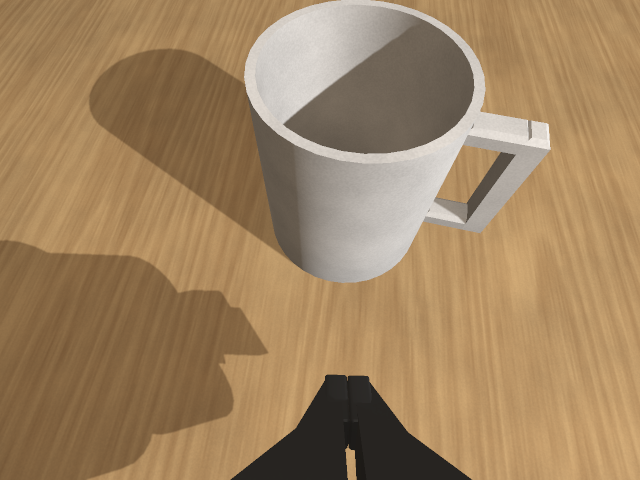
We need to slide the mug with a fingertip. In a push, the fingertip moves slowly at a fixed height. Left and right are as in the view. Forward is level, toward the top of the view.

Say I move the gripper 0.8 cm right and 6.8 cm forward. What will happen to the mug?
It slides along with almost no turn.
